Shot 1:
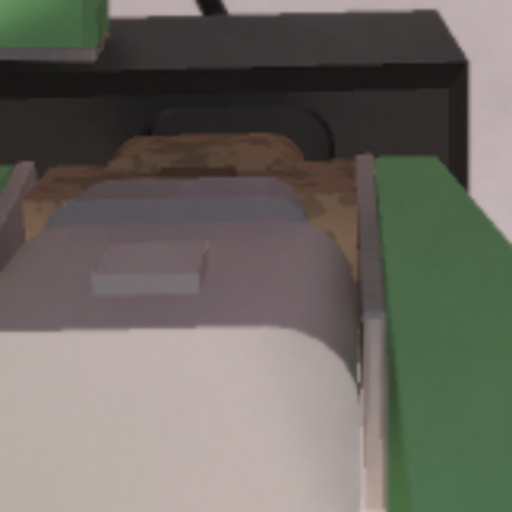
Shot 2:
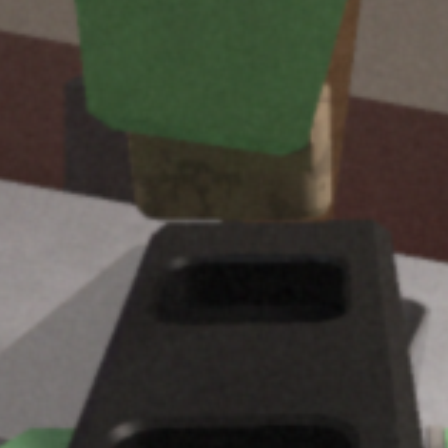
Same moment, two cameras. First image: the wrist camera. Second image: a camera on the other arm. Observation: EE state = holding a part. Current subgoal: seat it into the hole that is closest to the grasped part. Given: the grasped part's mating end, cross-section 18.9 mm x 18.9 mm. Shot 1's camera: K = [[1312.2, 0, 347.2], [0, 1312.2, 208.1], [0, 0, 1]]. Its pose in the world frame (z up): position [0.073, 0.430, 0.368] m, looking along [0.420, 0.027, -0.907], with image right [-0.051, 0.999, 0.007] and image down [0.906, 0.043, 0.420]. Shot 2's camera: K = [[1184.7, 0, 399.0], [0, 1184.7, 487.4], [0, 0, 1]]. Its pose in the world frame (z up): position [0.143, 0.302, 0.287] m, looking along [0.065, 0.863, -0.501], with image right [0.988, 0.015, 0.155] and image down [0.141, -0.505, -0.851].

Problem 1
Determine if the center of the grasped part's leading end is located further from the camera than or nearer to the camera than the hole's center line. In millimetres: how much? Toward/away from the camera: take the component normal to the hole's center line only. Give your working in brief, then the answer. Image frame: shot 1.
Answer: Shot 1: tip at [212, 224], hole at [238, 202]
Shot 2: tip at [238, 192], hole at [253, 286]
Let g be the gap along the axis, d the offset away from shot 1's camera, and s the offset to the right in shot 1
s ≈ -2.1 mm
In shot 1 it looks 2.8 mm out along the axis: 0.28 g + 0.96 d + 0.02 s = 2.8
In shot 2 it looks 9.4 mm out along the axis: 0.94 g - 0.12 d + 0.33 s = 9.4
Solving: g = 10.7 mm, d = -0.2 mm
So: Nearer, 0.2 mm

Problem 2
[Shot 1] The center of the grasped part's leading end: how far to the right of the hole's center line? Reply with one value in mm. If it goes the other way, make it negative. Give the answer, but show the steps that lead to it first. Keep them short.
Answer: Tip at [212, 224], hole at [238, 202]
Gap along the axis ≈ 10.7 mm
Pushed straight in, it lands at [220, 195]
Its miss has a component of 19.2 px to the left
Scale that way ≈ 9.32 px/mm
Offset = 19.2 / 9.32 = 2.1 mm
So: -2.1
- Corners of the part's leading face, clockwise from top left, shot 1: [116, 139], [299, 134], [305, 306], [128, 310]
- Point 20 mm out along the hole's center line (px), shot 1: [225, 260]
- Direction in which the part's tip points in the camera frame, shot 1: [-0.01, -0.28, 0.96]
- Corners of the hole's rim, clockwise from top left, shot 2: [171, 257], [342, 254], [345, 319], [149, 322]
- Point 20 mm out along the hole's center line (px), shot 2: [241, 94]
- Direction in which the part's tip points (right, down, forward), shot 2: [0.00, 0.86, 0.51]
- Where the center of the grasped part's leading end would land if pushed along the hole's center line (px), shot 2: [244, 293]

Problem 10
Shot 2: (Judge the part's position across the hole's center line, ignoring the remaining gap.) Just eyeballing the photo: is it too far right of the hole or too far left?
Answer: It's too far left.

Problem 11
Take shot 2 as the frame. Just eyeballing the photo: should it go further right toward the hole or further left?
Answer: It should go further right.

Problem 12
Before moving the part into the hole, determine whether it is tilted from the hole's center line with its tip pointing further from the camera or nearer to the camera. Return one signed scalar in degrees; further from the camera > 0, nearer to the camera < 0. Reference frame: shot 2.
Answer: 0
